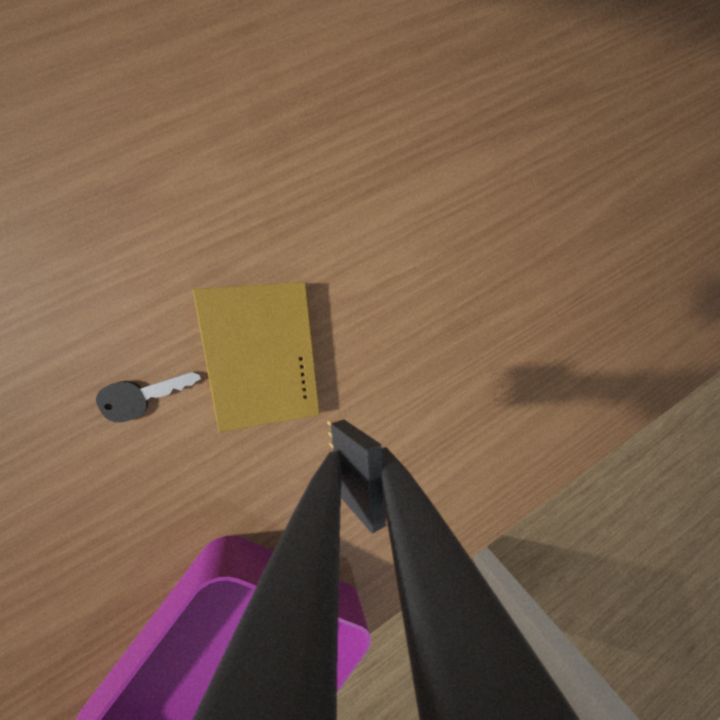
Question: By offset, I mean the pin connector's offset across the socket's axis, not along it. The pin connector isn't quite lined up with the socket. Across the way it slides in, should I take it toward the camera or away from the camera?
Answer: toward

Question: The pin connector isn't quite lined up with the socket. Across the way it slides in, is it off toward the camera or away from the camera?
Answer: away

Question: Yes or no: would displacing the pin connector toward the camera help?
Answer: Yes

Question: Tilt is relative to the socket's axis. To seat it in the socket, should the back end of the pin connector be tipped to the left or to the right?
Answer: left
